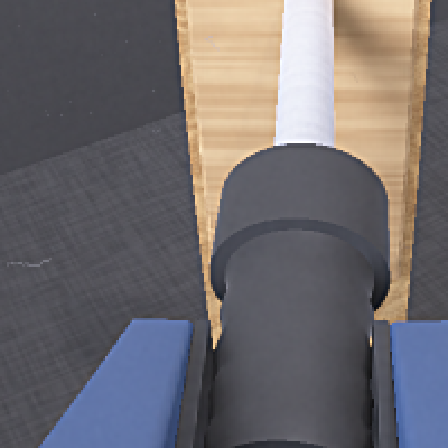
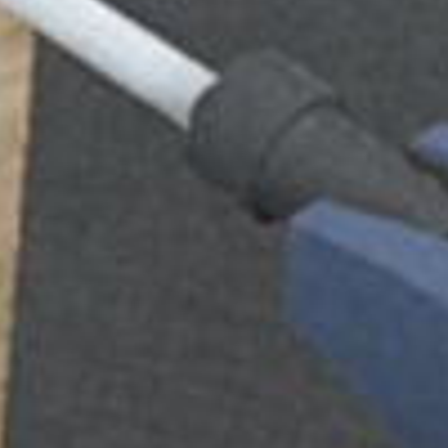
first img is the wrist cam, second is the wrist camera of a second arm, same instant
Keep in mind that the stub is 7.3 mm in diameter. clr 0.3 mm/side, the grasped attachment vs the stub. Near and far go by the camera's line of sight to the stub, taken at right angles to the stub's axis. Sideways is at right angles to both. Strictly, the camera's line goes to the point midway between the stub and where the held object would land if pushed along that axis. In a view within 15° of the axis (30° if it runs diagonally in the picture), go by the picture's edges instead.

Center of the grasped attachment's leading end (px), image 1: (304, 204)
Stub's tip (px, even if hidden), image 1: (303, 190)
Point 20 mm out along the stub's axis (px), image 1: (299, 322)
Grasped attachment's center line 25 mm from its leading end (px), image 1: (292, 395)
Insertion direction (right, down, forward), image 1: [0.00, -0.52, 0.85]
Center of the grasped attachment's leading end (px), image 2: (234, 111)
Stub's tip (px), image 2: (207, 106)
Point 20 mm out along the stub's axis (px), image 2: (330, 185)
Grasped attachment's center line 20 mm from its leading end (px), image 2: (354, 200)
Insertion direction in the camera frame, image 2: [-0.69, -0.38, 0.62]
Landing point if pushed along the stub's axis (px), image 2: (210, 95)
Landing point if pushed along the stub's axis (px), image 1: (305, 180)

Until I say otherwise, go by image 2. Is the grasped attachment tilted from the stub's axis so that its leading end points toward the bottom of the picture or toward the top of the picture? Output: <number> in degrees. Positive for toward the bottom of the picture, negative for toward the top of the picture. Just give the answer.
-3

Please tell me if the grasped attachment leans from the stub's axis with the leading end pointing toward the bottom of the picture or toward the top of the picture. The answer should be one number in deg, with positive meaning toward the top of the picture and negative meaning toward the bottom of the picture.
3

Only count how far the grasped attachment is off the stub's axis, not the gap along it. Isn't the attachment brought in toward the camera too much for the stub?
Yes

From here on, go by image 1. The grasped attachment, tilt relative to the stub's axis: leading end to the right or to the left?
Right

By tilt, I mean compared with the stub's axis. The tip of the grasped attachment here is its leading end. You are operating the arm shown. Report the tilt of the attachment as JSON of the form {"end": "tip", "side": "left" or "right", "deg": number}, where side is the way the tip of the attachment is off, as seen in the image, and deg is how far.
{"end": "tip", "side": "right", "deg": 2}
